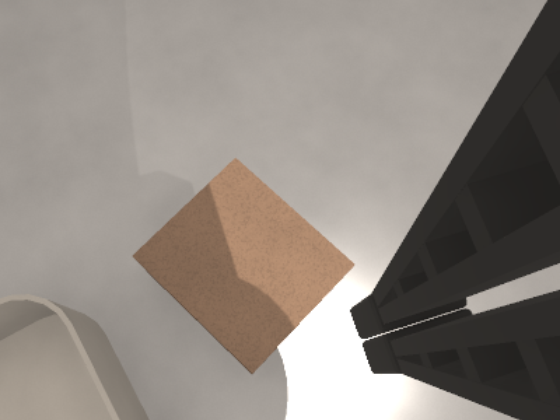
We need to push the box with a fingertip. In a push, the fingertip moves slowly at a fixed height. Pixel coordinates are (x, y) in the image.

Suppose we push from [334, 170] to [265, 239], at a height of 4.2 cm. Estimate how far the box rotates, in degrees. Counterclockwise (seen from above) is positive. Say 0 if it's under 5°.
0
